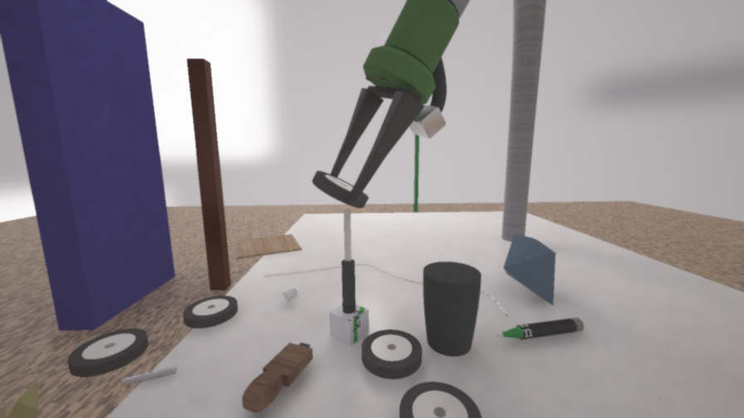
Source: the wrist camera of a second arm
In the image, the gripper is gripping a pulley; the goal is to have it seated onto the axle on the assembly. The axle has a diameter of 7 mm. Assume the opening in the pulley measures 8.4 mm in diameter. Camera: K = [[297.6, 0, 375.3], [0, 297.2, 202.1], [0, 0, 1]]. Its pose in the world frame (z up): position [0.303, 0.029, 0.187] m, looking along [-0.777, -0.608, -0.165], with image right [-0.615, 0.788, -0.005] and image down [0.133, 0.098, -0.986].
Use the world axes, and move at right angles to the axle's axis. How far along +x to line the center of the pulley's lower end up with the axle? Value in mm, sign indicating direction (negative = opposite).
-6
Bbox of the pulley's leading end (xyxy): [311, 180, 363, 208]

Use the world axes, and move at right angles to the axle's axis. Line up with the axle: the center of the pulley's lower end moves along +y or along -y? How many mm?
+y, 6 mm

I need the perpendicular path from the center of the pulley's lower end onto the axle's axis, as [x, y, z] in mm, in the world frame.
[-5.8, 5.7, 0.0]
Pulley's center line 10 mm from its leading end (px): (342, 185)
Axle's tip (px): (347, 209)
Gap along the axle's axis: 15 mm

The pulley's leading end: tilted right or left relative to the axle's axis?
Left

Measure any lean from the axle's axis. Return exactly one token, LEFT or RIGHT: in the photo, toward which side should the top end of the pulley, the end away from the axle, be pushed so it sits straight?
LEFT

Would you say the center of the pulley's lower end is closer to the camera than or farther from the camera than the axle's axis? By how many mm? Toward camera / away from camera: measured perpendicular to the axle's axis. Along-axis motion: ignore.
Hard to tell from this view: probably between 18 mm closer and 4 mm farther. I'd look again from closer, or from another side.
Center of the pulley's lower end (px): (338, 194)
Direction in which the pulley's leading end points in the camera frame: [-0.47, 0.87, 0.15]

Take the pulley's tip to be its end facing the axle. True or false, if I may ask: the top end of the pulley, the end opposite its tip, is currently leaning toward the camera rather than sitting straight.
True
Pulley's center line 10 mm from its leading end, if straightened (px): (337, 183)
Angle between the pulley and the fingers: 0 degrees
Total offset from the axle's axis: 8 mm
